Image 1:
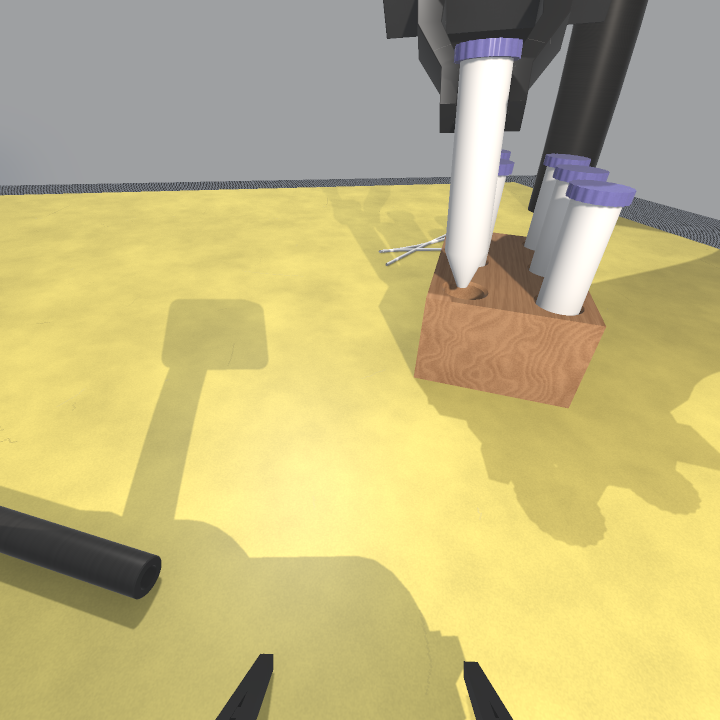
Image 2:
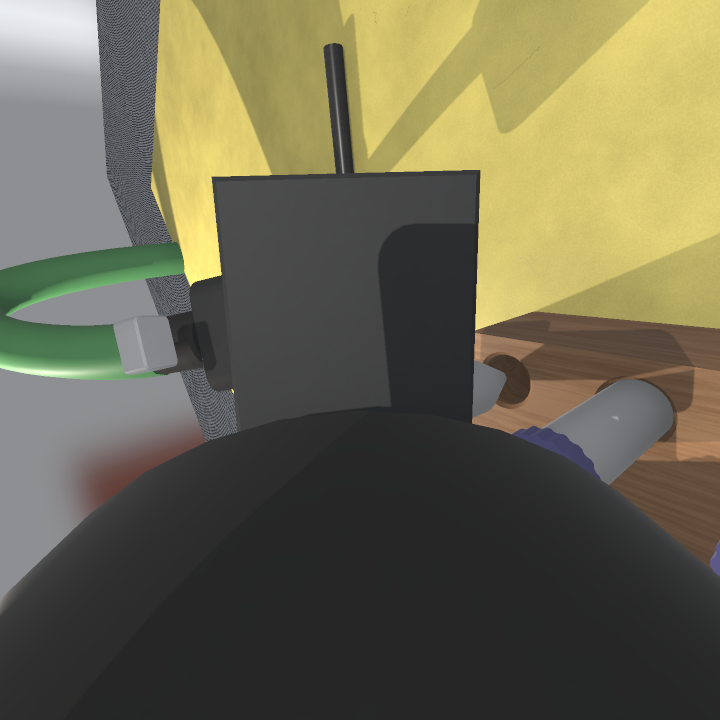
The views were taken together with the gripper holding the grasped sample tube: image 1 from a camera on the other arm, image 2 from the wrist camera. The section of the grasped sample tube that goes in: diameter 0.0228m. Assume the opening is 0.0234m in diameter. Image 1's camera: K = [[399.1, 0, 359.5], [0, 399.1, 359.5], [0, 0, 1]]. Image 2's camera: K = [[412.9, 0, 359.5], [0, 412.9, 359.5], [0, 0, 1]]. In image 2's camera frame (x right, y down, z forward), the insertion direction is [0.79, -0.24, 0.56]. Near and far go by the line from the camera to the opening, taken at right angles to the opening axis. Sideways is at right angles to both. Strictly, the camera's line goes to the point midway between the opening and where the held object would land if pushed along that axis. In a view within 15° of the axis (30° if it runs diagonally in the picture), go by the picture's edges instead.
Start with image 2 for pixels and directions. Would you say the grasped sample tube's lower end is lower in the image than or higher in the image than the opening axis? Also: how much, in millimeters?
higher, 1.9 mm
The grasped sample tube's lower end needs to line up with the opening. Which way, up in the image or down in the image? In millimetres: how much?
down, 1.9 mm
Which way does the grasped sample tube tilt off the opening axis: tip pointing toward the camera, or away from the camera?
away
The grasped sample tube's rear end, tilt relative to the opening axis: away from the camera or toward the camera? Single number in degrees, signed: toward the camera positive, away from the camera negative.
5
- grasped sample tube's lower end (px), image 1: [462, 286]
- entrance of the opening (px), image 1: [464, 289]
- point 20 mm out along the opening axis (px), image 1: [471, 256]
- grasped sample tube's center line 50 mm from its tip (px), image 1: [472, 192]
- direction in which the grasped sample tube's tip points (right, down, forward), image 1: [0.03, 0.86, 0.51]
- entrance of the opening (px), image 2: [504, 380]
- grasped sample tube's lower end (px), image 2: [500, 377]
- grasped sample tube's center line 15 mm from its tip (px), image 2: [481, 384]
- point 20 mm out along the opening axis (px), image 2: [476, 393]
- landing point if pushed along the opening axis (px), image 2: [503, 376]
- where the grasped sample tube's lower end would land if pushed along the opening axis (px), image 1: [461, 289]
